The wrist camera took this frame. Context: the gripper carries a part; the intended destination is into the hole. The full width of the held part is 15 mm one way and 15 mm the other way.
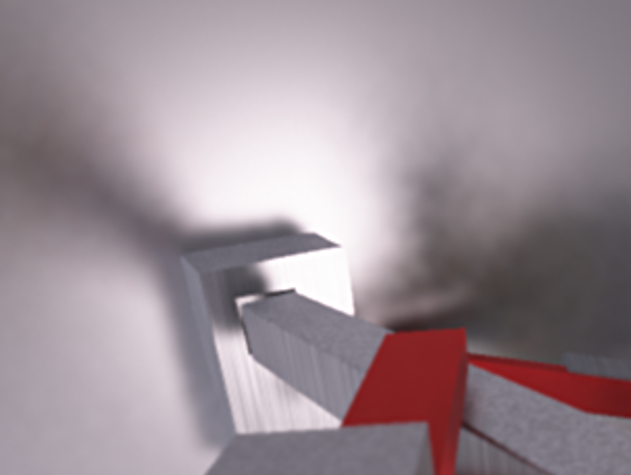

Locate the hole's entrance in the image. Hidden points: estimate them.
[272, 321]
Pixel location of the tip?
[276, 326]
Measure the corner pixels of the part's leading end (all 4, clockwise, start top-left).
[239, 304], [299, 290], [310, 347], [253, 362]
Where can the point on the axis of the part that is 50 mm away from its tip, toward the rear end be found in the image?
[370, 378]
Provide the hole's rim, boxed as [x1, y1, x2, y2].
[236, 286, 305, 355]
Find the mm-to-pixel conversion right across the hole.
3.8
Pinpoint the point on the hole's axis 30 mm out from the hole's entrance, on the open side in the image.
[312, 358]
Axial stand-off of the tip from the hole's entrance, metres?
0.0108 m
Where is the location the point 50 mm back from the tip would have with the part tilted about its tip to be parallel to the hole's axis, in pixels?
[356, 401]
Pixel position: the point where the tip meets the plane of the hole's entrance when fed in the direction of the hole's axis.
[263, 314]
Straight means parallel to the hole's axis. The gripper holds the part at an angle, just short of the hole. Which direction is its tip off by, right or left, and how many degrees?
Left, 3.9 degrees
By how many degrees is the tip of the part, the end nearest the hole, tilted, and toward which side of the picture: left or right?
3.9° to the left
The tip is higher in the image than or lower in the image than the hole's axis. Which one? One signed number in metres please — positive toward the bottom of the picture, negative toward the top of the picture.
-0.0023
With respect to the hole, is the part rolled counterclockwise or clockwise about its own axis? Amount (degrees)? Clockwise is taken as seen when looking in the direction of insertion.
0.0 degrees
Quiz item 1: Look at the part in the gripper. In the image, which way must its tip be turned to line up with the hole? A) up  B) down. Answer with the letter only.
A
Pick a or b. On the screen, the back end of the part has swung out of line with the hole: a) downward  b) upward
b
